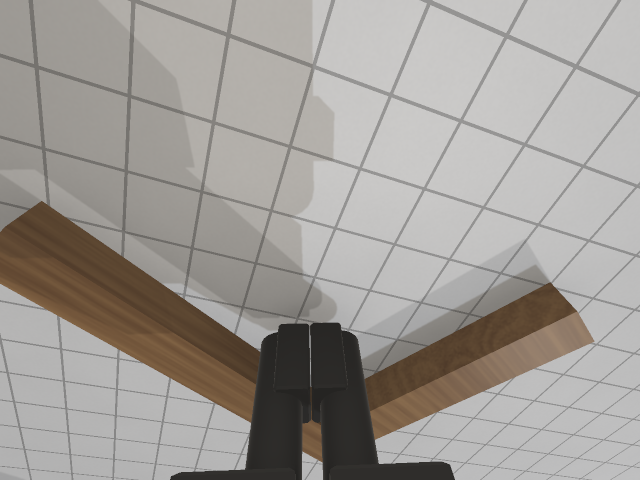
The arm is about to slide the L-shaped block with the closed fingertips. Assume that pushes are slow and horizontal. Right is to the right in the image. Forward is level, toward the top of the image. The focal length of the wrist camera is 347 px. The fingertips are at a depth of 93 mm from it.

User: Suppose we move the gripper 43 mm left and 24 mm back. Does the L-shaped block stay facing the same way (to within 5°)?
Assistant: No.

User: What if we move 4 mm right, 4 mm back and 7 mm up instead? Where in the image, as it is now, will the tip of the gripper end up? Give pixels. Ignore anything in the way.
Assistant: (325, 372)

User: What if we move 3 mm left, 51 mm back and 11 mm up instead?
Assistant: (305, 477)

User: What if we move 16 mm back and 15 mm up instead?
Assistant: (311, 429)

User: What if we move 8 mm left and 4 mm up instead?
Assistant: (278, 352)
